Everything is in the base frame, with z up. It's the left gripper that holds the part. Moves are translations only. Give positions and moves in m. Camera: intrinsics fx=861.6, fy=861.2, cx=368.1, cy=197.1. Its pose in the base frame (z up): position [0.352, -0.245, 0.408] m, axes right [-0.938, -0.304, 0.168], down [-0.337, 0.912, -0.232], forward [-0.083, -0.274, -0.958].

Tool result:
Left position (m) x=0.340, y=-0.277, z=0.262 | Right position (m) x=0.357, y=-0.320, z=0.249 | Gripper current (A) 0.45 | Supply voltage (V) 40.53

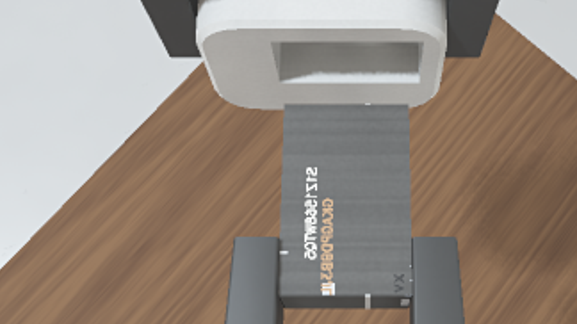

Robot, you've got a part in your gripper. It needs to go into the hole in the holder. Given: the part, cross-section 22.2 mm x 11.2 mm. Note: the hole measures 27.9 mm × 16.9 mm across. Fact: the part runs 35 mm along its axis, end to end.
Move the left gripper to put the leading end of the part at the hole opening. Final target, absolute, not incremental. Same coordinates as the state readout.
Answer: x=0.343, y=-0.288, z=0.259
